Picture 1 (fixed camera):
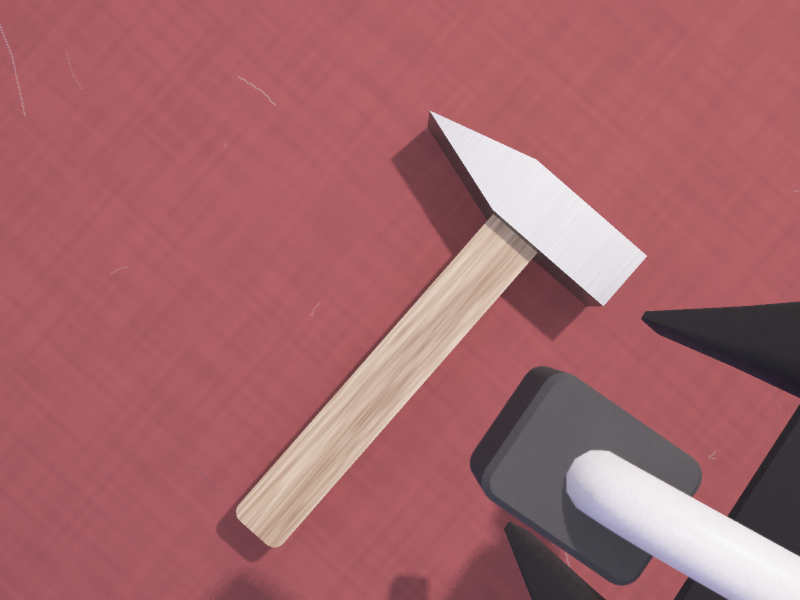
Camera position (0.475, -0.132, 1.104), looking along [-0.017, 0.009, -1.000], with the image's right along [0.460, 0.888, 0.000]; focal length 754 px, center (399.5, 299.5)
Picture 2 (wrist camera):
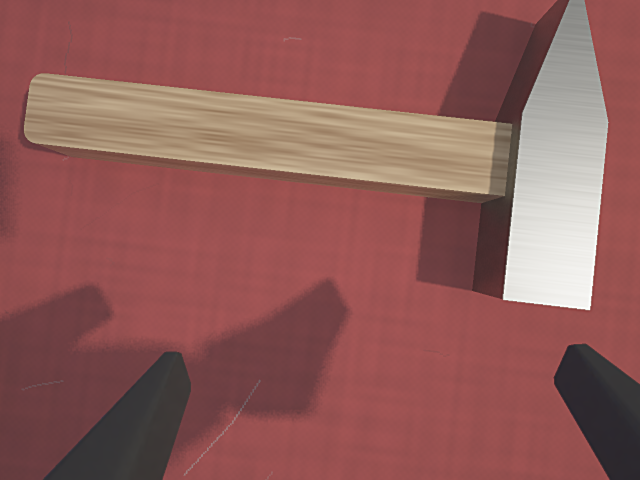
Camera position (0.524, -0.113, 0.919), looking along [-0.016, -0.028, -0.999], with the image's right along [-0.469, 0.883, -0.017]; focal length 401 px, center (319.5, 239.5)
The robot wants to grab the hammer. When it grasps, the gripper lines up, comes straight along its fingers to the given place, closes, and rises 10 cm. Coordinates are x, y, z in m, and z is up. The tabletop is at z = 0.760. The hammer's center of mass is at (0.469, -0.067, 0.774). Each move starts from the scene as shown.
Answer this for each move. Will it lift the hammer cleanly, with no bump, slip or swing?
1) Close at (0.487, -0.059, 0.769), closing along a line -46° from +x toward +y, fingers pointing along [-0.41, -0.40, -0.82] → Yes.
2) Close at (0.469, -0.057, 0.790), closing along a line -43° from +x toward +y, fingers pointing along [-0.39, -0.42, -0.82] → No.
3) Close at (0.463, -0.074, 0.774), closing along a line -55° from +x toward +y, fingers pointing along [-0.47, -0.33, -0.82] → No.
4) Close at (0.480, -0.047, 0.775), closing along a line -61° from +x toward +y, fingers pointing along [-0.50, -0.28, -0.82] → Yes.
